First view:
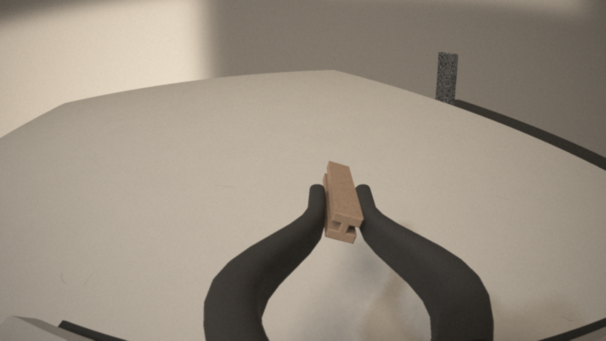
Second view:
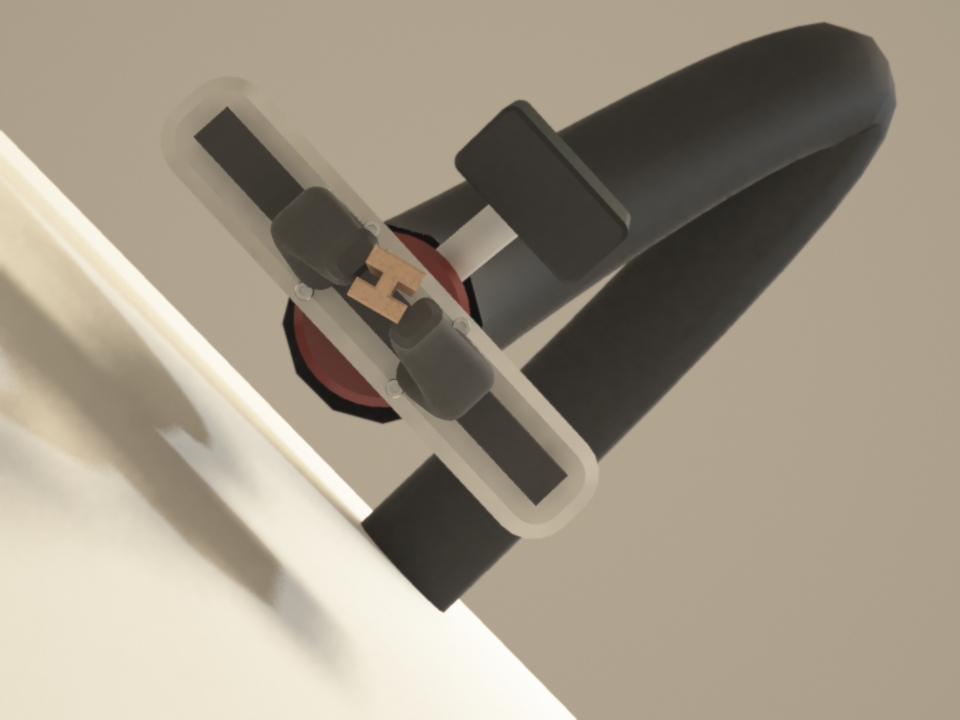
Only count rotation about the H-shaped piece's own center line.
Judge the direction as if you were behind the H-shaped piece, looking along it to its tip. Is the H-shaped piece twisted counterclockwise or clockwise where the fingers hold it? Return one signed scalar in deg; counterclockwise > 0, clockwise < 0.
-17
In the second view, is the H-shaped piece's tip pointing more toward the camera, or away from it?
toward
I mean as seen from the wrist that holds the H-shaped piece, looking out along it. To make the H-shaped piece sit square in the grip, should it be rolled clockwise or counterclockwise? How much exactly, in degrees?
17 degrees counterclockwise
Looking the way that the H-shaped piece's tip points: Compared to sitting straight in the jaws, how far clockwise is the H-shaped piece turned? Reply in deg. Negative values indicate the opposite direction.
17
